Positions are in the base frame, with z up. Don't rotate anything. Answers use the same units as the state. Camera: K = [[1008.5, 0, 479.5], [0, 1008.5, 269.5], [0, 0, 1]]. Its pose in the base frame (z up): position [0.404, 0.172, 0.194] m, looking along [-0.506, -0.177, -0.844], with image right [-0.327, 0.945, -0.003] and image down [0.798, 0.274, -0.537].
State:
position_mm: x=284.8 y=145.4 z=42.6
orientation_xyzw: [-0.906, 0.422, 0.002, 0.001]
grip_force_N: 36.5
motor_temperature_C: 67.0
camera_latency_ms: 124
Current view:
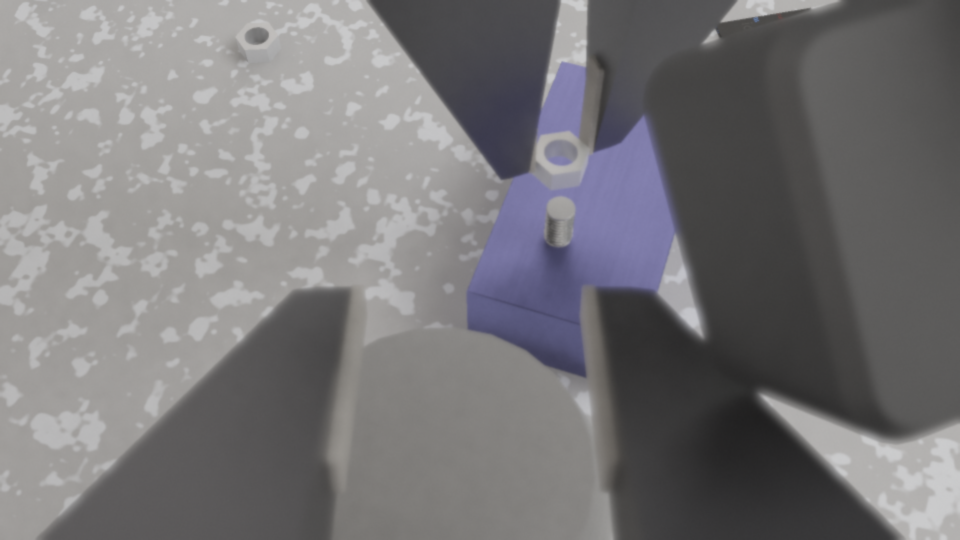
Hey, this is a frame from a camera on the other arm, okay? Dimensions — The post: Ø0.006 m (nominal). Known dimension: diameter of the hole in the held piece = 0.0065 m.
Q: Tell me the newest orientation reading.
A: [-0.906, 0.422, 0.002, 0.001]
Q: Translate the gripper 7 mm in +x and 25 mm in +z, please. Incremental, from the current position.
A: x=7.0 y=0.0 z=25.0
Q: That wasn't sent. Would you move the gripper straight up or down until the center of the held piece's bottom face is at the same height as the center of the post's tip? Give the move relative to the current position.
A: x=0.0 y=0.0 z=-8.6
